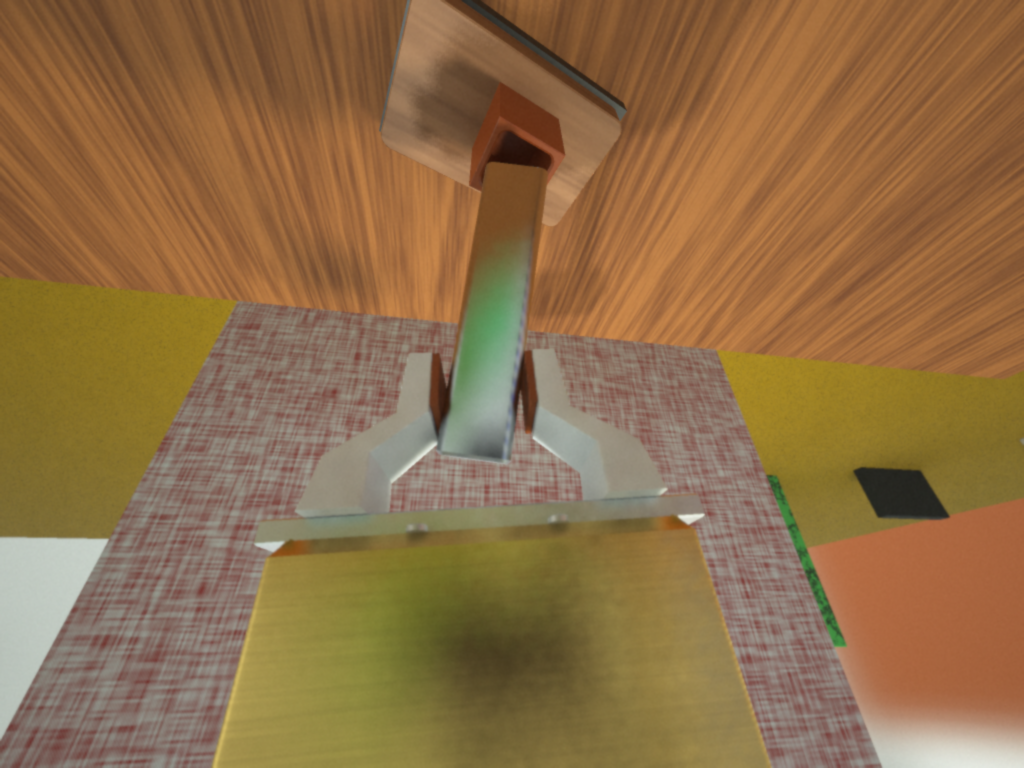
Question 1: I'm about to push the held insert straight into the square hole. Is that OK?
No. Swing the held insert's tail end 9° right and 20° closer to the camera, pivoting on its tip. Twist it 26° clockwise, as seen from its tail end. Move the held insert 0.21 cm farther from the camera. Then push it straight in.
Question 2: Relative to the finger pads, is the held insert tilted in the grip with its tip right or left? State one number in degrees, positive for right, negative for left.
11
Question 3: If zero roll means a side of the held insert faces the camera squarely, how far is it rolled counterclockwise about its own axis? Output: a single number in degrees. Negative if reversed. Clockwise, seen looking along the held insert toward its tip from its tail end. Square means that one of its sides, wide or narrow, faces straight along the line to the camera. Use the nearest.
5
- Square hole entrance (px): (515, 171)
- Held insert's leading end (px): (516, 186)
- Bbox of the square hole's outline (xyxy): [478, 128, 555, 207]
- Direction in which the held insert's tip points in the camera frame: [0.13, -0.97, 0.22]
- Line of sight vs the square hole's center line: 27°
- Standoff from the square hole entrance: 1.49 cm
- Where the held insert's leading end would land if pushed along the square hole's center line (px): (515, 166)
